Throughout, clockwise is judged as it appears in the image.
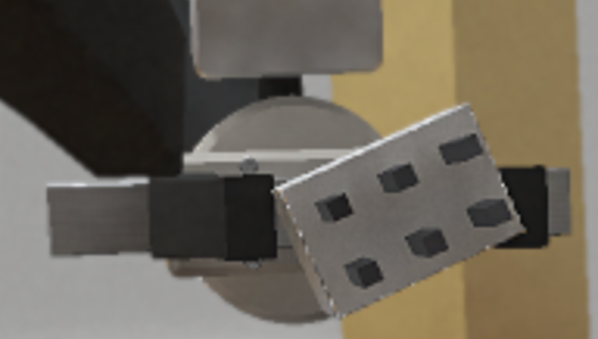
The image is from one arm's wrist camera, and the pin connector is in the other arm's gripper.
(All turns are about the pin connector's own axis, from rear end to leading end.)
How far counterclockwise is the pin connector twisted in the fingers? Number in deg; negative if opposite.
23
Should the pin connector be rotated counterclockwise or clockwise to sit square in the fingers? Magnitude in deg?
Clockwise, 23°
